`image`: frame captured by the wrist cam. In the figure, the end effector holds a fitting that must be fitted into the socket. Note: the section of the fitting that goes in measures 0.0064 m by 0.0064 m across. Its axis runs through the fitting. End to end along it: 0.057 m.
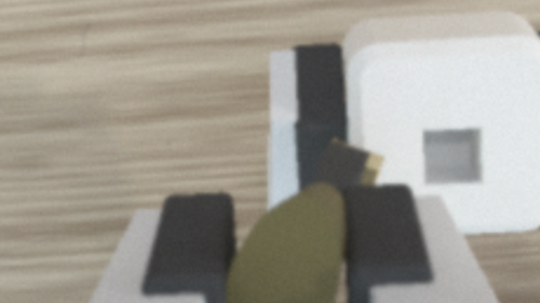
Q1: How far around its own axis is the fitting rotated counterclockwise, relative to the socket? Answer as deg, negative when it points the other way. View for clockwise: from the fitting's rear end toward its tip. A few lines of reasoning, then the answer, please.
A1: Across its tip, its midline runs from (326, 163) to (377, 181)
Matched to the socket, that would run from (324, 172) to (378, 171)
So it's rolled about 20° clockwise
Answer: -20

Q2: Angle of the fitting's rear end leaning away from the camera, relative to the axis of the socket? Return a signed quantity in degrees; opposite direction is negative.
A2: -9

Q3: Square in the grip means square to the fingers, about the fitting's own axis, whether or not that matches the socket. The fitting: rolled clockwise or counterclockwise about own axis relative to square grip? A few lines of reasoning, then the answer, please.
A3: Across its tip, its midline runs from (326, 163) to (377, 181)
Square in the fingers, that would run from (324, 173) to (378, 171)
So it's rolled about 21° clockwise
Answer: clockwise

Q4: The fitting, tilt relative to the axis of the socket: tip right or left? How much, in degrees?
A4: 6° right

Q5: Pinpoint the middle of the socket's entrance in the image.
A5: (452, 157)

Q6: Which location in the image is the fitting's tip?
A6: (351, 172)

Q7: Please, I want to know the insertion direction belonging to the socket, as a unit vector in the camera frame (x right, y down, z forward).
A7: [0.06, -0.24, 0.97]

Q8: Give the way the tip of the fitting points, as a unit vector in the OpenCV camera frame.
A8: [0.20, -0.11, 0.97]

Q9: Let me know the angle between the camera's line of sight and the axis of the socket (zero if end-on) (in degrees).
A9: 18

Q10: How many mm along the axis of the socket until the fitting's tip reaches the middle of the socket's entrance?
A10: 0.9 mm

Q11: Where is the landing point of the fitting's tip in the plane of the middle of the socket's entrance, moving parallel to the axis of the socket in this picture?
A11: (351, 170)

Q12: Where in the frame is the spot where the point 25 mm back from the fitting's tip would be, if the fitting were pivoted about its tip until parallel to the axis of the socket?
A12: (361, 246)

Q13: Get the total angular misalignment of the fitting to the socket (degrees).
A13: 11

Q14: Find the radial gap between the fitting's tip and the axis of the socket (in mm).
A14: 12.1
